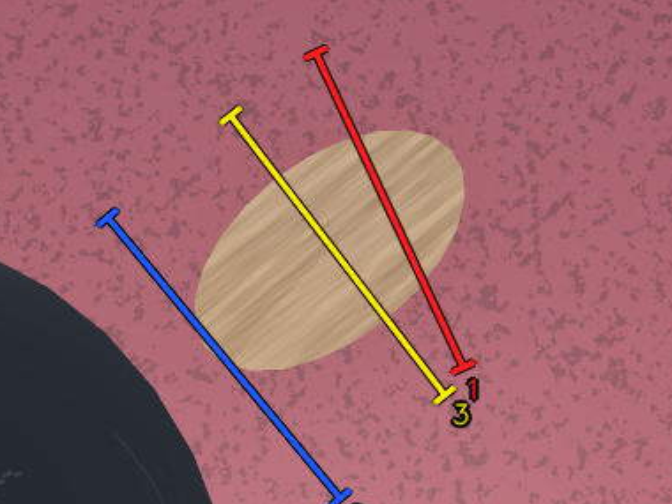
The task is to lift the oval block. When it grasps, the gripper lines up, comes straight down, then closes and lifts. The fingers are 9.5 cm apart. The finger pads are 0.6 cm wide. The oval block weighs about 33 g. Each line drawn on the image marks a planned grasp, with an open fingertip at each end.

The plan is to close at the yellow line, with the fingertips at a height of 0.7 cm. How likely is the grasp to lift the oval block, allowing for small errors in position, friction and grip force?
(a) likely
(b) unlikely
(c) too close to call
a
